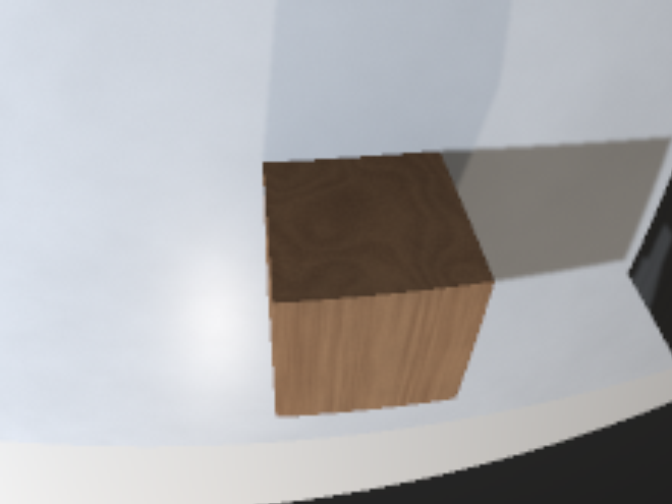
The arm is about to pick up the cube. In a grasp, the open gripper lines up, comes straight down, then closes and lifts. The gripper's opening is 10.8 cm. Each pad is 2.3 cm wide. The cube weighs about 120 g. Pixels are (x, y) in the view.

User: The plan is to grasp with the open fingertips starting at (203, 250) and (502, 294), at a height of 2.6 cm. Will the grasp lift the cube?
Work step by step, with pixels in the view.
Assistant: Way in: clear.
The fingers overlap it by 3.3 cm from their tips.
Width at the pads: 6.8 cm
Once gripped, the pads press on it about 15° from head-on.
Weight: about 120 g
Center of mass: (361, 285), 0.1 cm horizontally from the middle of where it's gripped
The pads can hold that.
Answer: Yes.
